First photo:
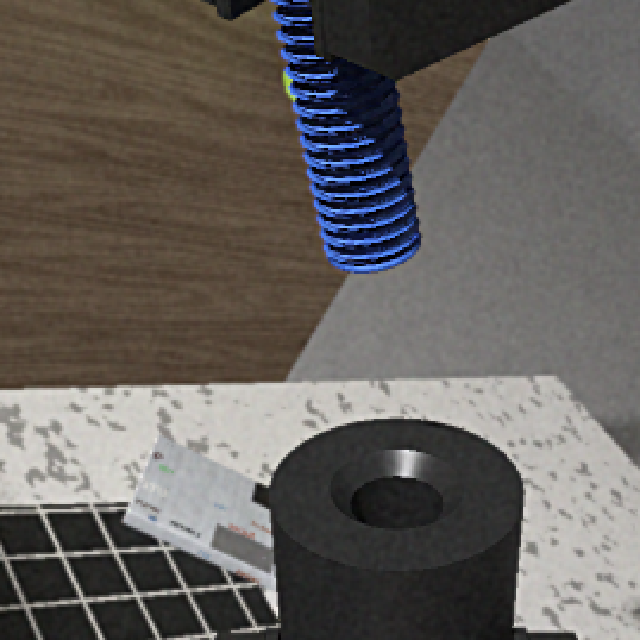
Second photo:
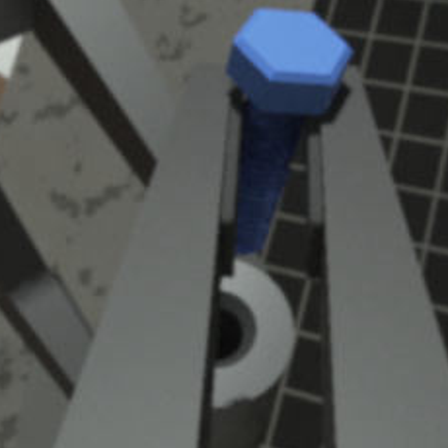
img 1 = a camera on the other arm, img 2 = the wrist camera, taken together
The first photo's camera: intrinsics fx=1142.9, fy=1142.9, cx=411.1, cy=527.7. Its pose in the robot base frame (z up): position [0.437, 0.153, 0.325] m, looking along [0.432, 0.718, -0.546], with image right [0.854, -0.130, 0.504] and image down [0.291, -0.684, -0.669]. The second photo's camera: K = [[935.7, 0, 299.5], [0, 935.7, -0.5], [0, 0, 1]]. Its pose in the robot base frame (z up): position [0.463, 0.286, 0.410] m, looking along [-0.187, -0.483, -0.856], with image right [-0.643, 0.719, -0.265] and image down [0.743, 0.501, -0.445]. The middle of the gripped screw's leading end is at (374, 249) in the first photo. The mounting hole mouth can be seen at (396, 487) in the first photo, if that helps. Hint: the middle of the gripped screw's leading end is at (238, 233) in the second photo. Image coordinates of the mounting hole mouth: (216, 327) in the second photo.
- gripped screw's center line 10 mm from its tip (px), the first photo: (351, 129)
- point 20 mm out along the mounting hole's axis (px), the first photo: (397, 294)
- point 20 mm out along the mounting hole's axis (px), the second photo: (228, 261)
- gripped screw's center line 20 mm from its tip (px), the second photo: (269, 129)
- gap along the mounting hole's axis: 24.3 mm
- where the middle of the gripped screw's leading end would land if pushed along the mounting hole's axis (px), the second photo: (222, 317)
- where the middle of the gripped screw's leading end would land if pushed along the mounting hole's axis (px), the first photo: (377, 492)

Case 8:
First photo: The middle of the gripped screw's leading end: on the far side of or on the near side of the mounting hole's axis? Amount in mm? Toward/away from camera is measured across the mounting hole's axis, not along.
0.8 mm to the near side

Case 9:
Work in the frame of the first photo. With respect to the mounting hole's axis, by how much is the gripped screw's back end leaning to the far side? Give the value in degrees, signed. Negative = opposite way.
-3

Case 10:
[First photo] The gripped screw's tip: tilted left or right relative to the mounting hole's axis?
right

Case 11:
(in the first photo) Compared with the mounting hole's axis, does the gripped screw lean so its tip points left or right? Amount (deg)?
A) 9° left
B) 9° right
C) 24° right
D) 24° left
B

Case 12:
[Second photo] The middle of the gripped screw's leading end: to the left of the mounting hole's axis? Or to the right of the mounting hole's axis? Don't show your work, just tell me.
right

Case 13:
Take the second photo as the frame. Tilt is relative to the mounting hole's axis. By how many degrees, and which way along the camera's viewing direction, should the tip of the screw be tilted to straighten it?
9° away from the camera

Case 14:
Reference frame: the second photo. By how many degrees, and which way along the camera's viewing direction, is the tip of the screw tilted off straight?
9° toward the camera
